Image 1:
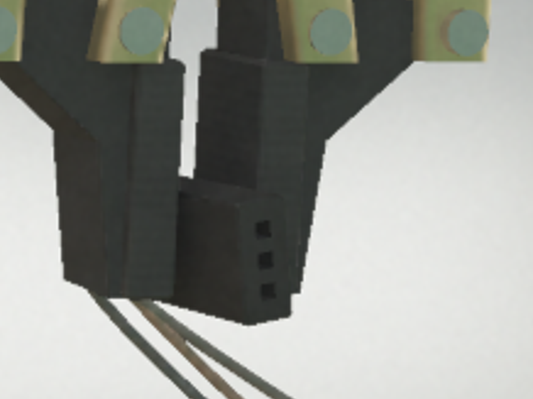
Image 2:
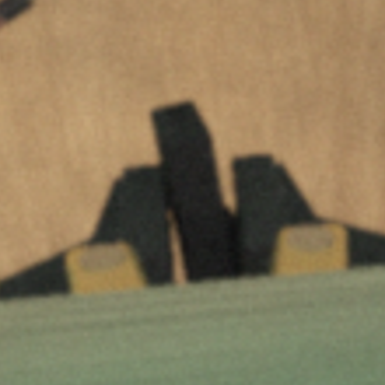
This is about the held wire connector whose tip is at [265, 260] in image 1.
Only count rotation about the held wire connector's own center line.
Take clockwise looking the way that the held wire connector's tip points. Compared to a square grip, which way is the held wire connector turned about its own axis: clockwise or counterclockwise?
clockwise
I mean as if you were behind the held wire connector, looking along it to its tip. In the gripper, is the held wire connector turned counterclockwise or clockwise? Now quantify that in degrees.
8° clockwise
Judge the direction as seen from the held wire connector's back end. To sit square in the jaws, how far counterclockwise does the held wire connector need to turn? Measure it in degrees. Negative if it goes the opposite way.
+8
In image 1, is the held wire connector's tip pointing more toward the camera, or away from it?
toward
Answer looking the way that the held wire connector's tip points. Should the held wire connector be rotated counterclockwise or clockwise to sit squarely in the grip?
counterclockwise
